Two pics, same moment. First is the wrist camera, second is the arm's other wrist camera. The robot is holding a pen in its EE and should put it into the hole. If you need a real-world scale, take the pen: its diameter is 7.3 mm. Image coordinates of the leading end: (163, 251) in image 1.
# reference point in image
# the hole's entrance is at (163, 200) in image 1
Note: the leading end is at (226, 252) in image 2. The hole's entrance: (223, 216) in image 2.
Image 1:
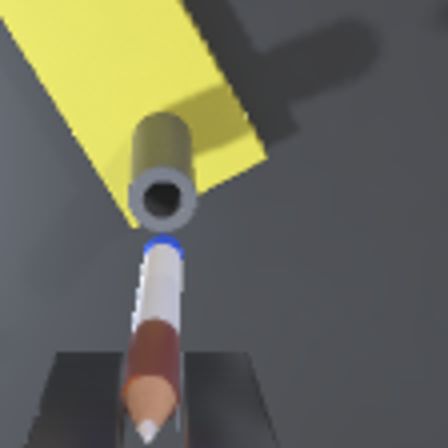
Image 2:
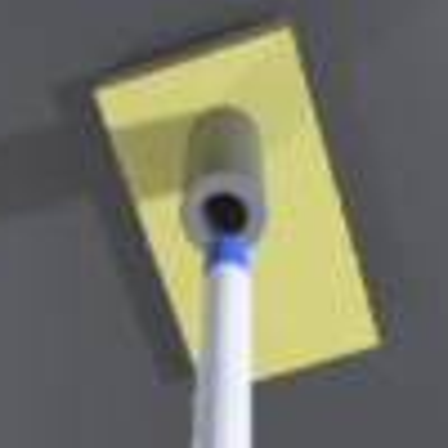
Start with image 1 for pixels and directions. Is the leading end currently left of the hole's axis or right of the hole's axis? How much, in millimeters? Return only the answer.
0.1 mm left

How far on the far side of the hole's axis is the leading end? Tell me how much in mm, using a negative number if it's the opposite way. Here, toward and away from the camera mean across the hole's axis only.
2.3

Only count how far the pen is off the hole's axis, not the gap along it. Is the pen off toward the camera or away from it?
away

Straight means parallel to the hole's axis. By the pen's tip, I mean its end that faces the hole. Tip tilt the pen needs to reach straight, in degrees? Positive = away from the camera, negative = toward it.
-10°

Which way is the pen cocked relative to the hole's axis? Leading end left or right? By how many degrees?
1° right
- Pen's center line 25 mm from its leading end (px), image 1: (160, 282)
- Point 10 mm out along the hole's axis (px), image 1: (163, 216)
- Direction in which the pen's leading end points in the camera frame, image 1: [0.03, -0.29, 0.96]
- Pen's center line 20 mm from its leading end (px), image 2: (224, 323)
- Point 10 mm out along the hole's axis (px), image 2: (223, 236)
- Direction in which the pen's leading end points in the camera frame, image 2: [0.01, -0.66, 0.75]
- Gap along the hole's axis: 23.6 mm
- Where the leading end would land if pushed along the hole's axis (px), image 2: (226, 204)
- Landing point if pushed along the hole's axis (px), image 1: (162, 209)
